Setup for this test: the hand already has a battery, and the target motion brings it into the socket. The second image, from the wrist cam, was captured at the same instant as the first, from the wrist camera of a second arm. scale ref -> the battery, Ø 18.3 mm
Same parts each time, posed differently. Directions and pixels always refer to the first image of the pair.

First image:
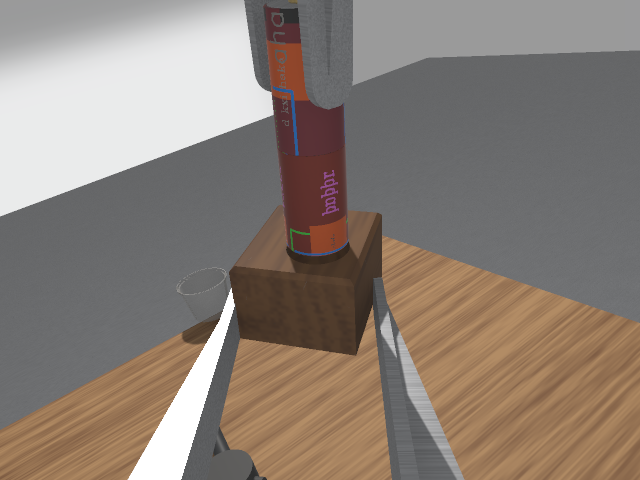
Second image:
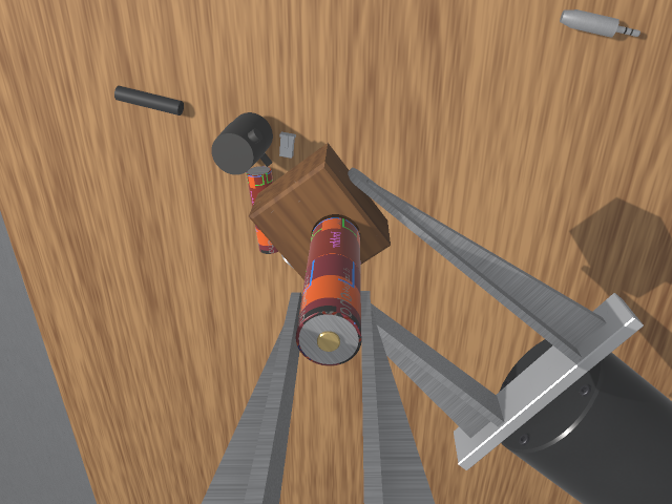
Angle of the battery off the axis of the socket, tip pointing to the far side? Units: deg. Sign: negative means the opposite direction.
0
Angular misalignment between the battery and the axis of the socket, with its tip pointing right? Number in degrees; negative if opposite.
0
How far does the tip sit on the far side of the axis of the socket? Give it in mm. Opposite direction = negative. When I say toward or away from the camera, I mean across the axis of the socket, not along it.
0.0
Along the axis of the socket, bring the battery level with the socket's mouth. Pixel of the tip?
(318, 247)
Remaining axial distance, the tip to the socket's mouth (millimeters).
2.2 mm

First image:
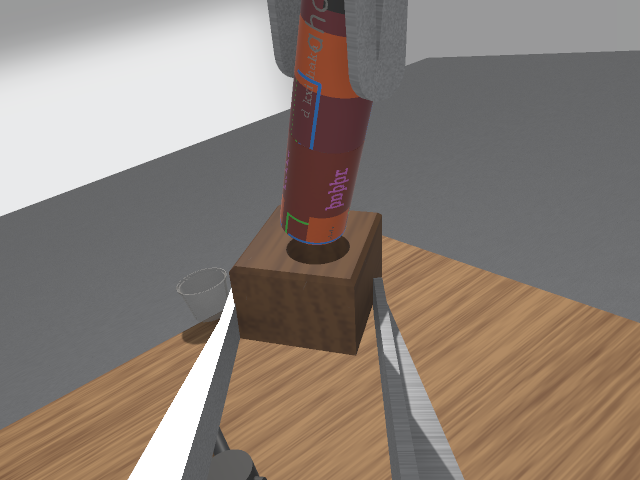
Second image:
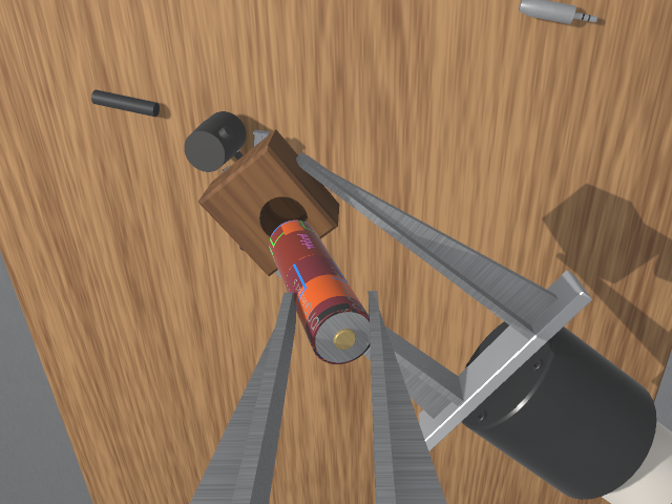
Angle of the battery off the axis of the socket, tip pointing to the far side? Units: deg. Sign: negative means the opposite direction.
15
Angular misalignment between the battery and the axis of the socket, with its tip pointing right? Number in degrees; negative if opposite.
-9
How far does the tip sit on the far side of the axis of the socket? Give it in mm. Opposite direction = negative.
-6.3
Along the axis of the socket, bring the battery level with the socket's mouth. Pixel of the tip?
(315, 258)
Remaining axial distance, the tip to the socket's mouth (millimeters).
11.9 mm

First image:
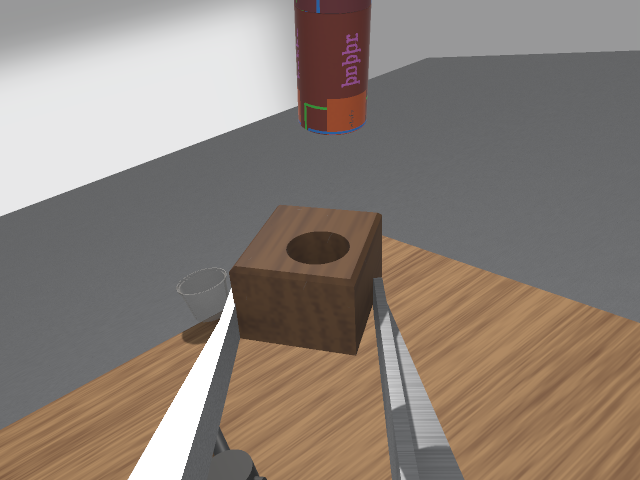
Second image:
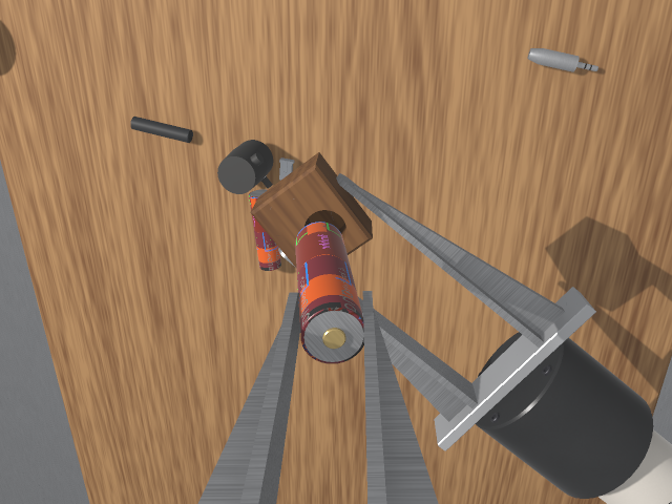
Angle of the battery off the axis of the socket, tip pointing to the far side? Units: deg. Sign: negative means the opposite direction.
7
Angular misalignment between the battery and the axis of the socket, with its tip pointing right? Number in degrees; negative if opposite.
-2
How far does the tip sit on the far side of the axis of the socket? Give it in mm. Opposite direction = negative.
4.8
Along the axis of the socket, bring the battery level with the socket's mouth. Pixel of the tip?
(337, 237)
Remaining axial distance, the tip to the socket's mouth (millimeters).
36.5 mm

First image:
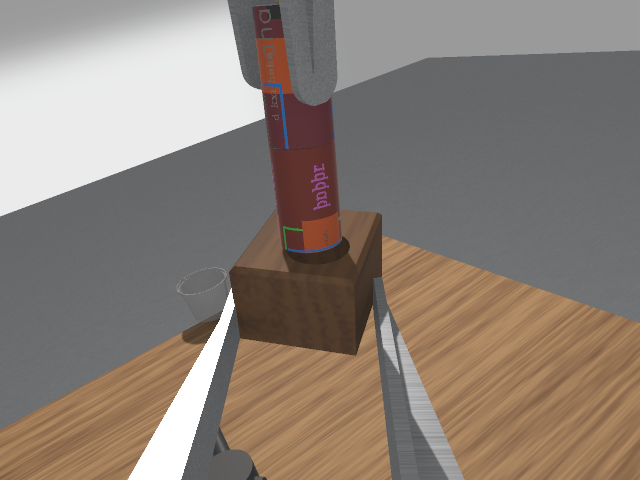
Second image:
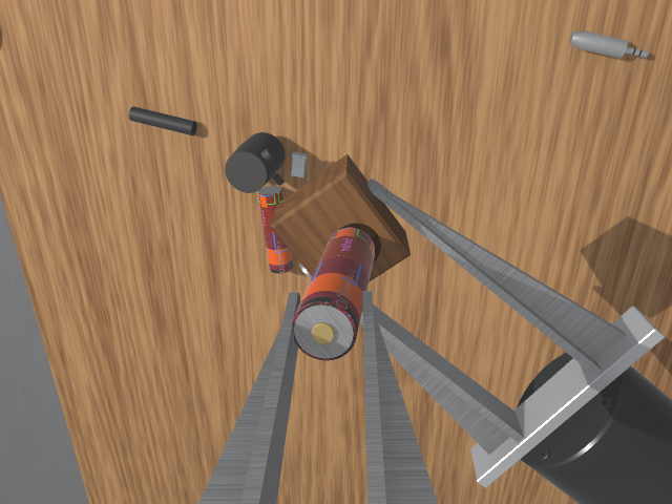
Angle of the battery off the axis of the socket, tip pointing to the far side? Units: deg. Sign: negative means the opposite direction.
-7
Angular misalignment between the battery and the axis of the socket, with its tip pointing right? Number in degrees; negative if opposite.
1
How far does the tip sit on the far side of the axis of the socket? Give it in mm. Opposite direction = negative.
1.1
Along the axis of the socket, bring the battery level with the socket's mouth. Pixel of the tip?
(311, 245)
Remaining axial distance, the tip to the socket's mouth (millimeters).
1.6 mm
